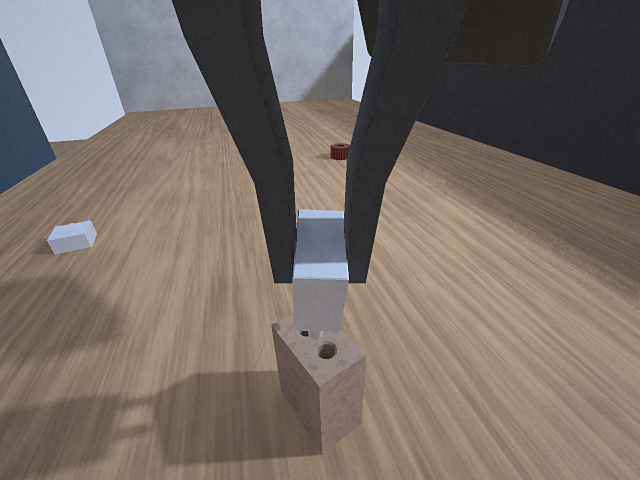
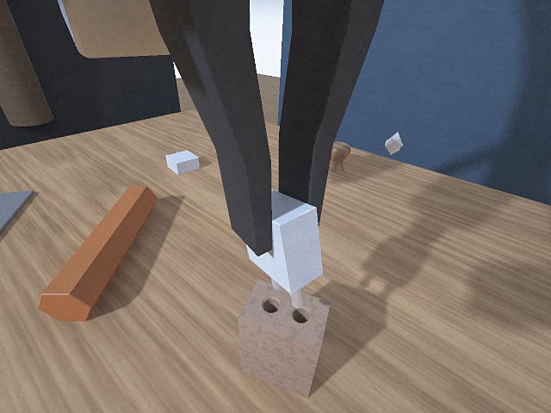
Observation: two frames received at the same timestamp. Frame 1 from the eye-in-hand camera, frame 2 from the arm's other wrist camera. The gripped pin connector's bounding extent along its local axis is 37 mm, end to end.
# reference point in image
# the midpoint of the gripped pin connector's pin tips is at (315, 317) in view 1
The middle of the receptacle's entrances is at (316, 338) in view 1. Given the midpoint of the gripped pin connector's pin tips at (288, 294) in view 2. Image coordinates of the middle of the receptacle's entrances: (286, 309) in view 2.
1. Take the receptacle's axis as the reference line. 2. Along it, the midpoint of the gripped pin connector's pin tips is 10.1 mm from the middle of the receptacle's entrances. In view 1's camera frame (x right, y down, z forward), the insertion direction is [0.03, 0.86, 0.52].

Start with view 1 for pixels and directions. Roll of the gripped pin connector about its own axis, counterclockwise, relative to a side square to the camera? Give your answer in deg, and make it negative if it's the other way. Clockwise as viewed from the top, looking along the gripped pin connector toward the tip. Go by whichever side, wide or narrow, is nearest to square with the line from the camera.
3

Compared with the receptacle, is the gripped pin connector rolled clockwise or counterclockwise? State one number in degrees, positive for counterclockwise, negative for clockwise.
-35

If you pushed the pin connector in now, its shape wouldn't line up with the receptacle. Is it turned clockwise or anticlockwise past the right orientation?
It's turned clockwise past it.

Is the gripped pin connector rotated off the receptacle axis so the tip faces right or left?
Left

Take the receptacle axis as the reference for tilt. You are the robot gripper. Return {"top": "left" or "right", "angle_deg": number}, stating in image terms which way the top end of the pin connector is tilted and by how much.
{"top": "right", "angle_deg": 4}

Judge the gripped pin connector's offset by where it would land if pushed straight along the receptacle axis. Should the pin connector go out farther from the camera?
No

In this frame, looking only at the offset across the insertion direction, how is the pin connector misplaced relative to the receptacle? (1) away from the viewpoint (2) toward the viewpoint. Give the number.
1

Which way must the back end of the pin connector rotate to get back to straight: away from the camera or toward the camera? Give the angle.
Away from the camera, 14°

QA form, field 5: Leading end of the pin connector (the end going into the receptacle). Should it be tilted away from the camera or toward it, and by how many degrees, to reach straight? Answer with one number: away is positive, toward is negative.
-14°

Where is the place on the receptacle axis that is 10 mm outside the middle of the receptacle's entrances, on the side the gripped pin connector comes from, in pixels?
(315, 318)

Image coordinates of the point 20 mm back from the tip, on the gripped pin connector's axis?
(318, 280)

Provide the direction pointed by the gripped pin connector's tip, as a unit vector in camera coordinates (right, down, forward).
[-0.05, 0.71, 0.70]

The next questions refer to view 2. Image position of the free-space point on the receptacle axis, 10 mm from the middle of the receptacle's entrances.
(287, 292)

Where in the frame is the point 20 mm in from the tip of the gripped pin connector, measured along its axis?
(280, 248)

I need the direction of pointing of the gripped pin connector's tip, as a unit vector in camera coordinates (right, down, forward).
[0.15, 0.89, 0.43]

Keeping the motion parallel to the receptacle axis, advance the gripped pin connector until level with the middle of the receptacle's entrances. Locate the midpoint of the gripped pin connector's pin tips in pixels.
(286, 310)

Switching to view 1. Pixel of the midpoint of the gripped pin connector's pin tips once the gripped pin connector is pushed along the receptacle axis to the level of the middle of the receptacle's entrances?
(316, 337)

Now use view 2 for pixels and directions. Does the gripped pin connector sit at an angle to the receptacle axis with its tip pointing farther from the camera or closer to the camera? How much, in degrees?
7° closer

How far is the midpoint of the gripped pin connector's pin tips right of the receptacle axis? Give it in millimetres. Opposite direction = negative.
0.3
